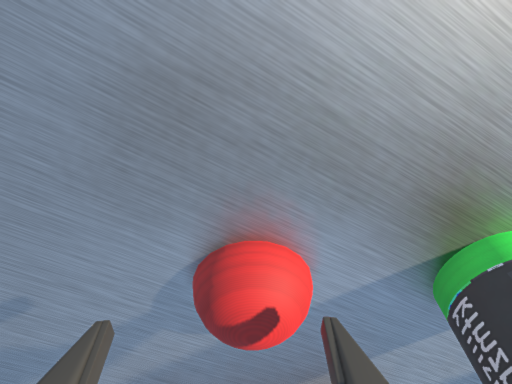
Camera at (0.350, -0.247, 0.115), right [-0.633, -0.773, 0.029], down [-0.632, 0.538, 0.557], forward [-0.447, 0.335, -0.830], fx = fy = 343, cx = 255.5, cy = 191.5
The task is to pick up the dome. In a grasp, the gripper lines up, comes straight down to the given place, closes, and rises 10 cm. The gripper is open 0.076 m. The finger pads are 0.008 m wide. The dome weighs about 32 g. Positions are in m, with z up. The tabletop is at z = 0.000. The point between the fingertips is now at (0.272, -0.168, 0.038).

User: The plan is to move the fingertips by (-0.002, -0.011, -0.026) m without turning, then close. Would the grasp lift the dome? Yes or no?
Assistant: No

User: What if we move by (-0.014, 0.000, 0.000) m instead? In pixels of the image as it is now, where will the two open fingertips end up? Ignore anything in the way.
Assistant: (142, 342) and (340, 339)

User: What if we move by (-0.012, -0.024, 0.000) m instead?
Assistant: (182, 314) and (393, 311)

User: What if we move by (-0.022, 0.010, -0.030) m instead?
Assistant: (157, 300) and (317, 298)

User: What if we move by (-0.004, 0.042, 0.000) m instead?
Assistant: (54, 372) and (240, 368)

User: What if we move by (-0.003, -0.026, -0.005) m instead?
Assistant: (170, 287) and (382, 284)
